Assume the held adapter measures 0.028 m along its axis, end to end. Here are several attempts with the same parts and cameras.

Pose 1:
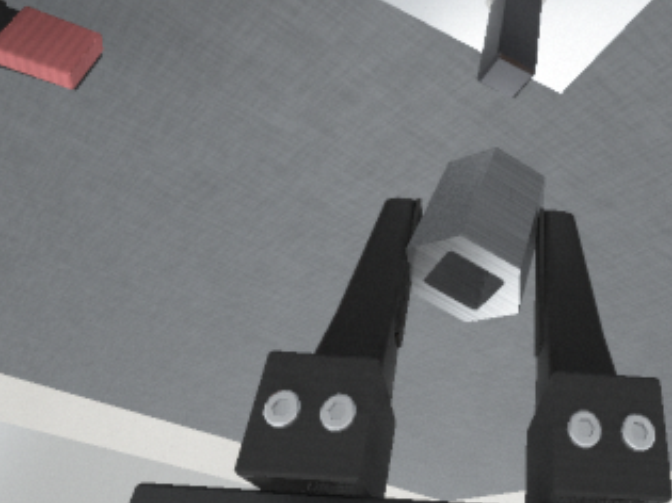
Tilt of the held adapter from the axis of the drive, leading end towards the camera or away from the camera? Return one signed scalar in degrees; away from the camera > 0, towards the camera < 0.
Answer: +10

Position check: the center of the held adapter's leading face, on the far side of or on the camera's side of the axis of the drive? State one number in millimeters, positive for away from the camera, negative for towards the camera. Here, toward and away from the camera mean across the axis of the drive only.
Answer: +2

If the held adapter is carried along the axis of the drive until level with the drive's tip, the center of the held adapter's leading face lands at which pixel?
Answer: (509, 84)

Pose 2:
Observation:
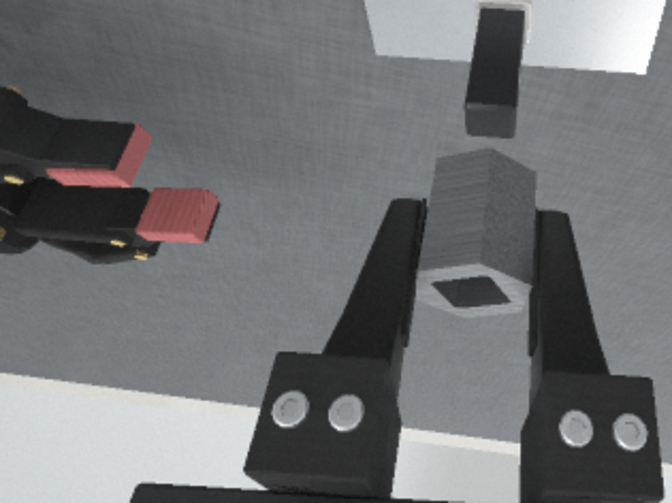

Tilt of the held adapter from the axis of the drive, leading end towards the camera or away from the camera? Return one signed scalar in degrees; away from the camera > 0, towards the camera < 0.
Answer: +2

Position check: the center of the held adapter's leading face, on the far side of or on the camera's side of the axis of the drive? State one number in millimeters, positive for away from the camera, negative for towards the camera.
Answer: +3

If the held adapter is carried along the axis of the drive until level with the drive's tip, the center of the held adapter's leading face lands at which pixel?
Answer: (489, 130)

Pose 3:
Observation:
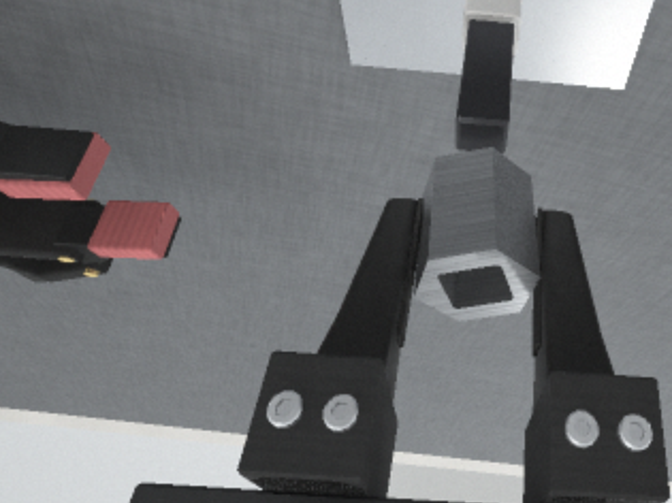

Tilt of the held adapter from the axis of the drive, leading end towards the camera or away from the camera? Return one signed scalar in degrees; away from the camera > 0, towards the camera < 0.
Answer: +9

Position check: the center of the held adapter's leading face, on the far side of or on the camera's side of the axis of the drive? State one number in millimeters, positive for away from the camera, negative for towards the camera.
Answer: +5

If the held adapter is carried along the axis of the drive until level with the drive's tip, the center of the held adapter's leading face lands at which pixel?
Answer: (479, 150)

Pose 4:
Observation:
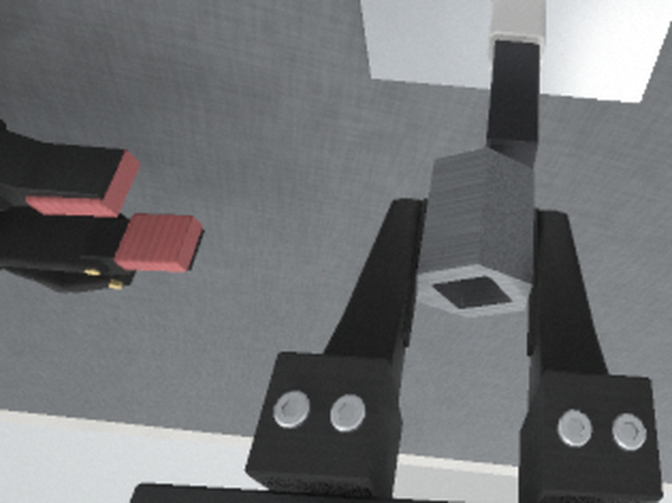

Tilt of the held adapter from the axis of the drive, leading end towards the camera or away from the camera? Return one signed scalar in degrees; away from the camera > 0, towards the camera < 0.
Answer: 0

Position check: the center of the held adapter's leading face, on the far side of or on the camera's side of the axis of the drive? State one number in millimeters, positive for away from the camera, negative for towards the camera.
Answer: -2

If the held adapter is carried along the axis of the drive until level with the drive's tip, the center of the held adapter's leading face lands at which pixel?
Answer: (484, 153)

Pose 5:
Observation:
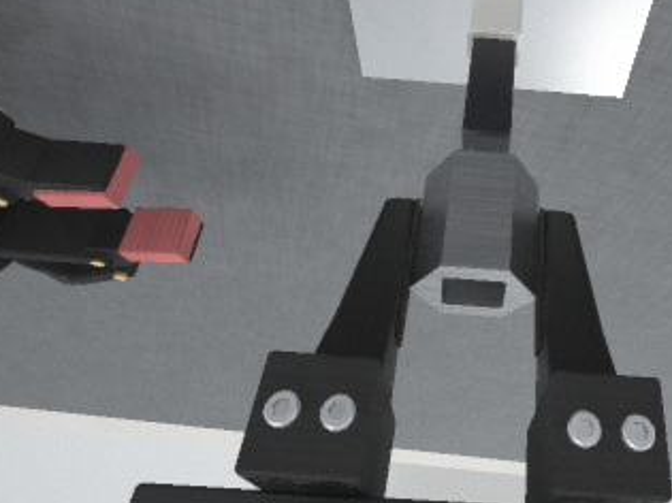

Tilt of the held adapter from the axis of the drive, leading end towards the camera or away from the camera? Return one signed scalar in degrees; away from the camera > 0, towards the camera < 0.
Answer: 0

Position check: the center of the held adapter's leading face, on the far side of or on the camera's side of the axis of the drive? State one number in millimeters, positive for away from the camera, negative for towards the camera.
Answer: -7

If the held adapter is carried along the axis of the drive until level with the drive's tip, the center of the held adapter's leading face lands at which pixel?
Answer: (487, 131)

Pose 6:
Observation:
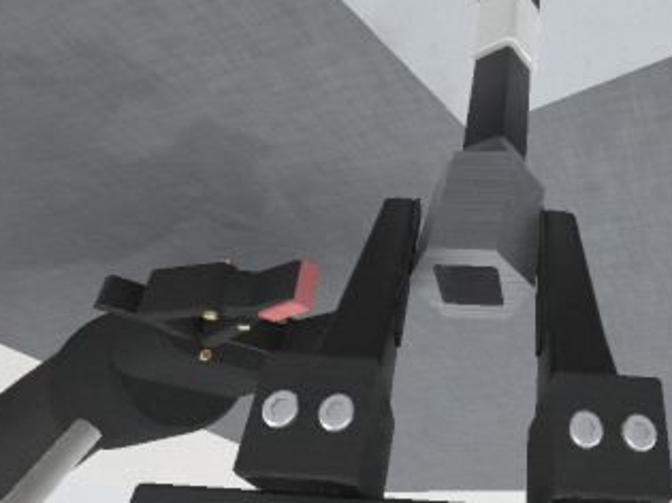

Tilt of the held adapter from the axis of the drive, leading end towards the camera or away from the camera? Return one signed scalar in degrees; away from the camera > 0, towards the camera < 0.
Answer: +8

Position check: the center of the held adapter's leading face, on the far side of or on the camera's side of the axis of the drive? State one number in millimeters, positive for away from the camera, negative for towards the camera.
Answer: -7

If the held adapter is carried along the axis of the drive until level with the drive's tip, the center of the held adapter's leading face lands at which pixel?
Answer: (493, 142)

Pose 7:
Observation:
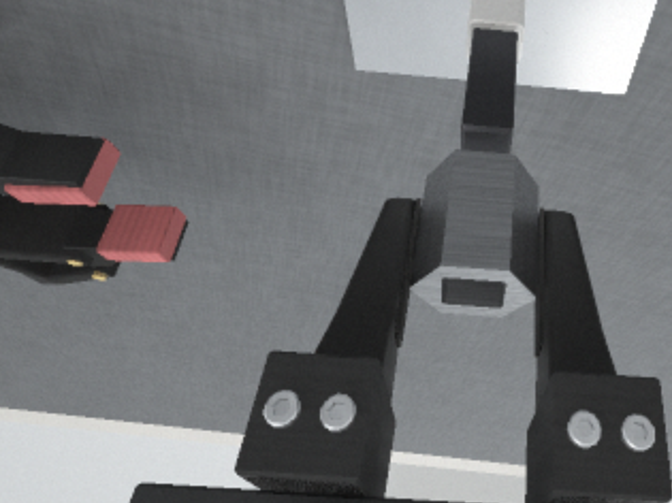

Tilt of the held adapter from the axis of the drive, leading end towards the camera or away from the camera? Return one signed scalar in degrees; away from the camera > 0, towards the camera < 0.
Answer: 0

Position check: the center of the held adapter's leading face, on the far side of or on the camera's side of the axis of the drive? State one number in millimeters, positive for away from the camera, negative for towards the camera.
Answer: 0

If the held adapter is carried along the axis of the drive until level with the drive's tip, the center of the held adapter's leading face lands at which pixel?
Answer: (485, 145)

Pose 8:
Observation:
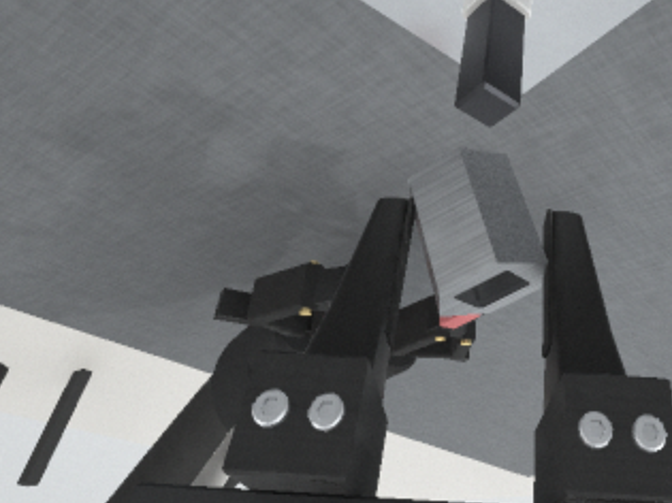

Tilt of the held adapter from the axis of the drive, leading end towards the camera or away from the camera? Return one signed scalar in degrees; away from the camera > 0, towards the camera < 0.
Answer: -1

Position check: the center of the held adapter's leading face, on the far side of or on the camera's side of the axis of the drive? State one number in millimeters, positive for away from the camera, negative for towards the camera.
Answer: +2

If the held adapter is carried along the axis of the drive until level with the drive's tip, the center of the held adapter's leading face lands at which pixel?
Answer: (466, 111)
